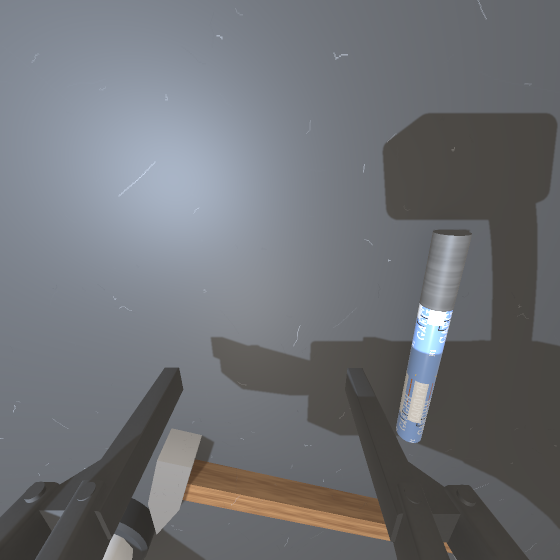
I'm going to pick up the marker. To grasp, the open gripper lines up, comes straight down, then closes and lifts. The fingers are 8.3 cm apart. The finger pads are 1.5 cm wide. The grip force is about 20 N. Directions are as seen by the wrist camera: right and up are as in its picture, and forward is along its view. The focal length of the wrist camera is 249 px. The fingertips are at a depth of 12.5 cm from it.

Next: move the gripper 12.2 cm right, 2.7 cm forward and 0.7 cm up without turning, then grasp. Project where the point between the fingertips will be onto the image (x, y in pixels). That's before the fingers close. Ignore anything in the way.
(465, 349)

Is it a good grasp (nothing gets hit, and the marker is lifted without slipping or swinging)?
Yes.

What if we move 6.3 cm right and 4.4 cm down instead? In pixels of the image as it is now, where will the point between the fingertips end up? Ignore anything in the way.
(388, 467)

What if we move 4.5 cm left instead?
(174, 379)

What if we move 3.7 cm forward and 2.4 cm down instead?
(267, 394)

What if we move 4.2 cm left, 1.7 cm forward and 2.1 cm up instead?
(192, 330)

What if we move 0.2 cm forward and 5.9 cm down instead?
(263, 492)
